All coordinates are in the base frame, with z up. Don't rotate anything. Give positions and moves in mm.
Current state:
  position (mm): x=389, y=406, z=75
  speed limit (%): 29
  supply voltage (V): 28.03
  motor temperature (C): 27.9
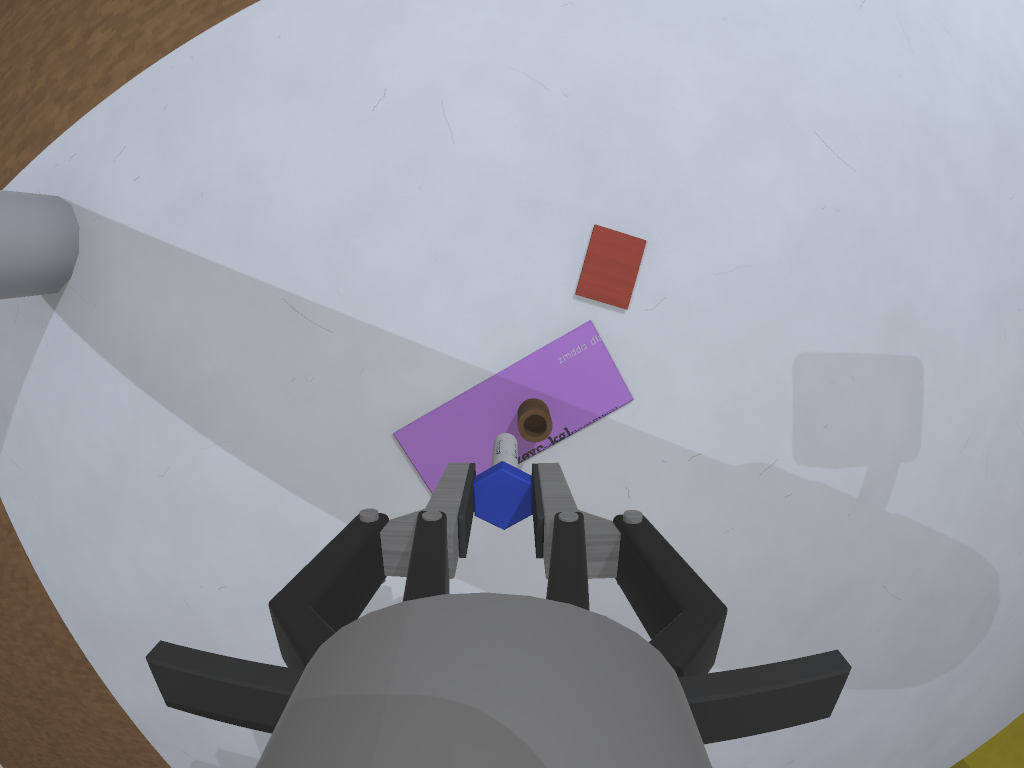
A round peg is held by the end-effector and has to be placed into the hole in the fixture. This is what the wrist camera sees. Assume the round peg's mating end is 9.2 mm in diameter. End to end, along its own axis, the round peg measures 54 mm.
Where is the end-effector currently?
x=389, y=406, z=75
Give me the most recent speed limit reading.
29%
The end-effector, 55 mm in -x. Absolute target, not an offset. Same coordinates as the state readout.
x=334, y=406, z=75
